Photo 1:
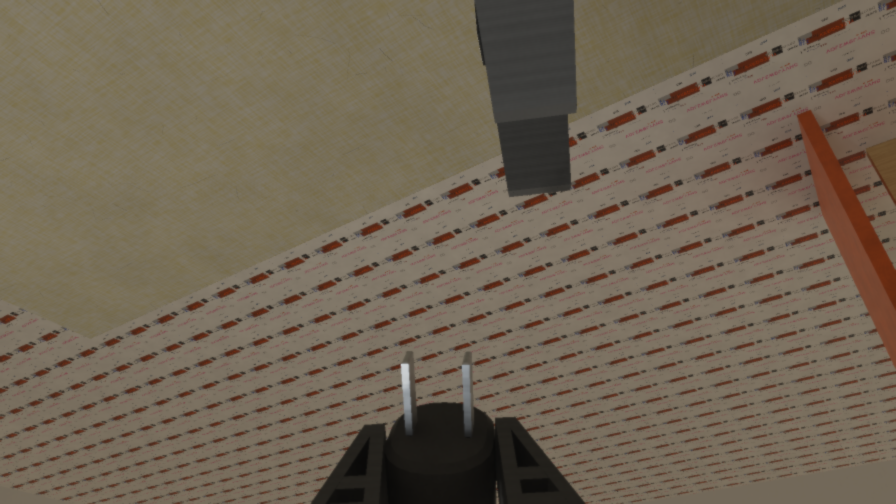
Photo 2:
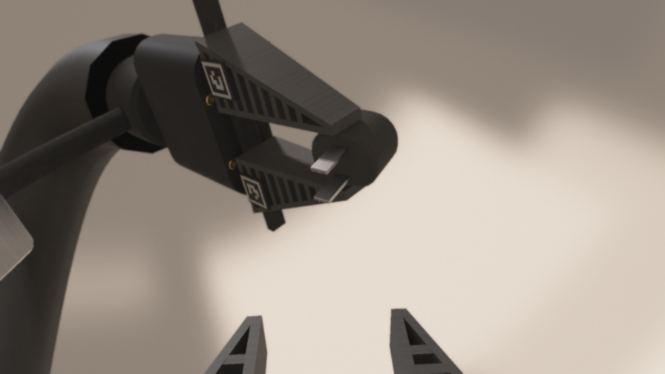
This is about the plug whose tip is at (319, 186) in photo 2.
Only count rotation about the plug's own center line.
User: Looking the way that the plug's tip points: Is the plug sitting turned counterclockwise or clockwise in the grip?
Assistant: Counterclockwise

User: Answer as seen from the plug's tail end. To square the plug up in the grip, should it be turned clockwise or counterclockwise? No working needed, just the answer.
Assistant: Clockwise

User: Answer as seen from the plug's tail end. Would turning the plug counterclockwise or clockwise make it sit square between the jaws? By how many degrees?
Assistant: Clockwise, 8 deg

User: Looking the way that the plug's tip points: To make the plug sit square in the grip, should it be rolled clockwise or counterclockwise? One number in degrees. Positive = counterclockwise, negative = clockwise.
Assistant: -8
